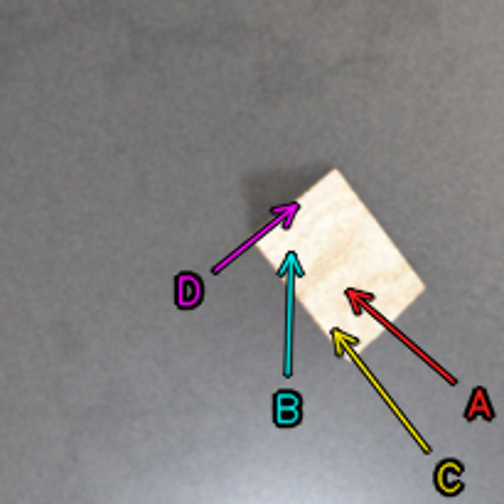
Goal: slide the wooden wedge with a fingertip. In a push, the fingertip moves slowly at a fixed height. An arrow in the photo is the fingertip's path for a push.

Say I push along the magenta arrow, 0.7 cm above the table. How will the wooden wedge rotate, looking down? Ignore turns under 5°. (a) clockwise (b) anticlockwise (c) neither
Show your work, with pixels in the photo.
The push goes from [215, 270] to [295, 206].
In the photo, it goes mostly right.
The center of mass is at [329, 271].
The push's line passes above the center of mass.
Pushing right, above the center of mass, turns it clockwise.
Answer: a
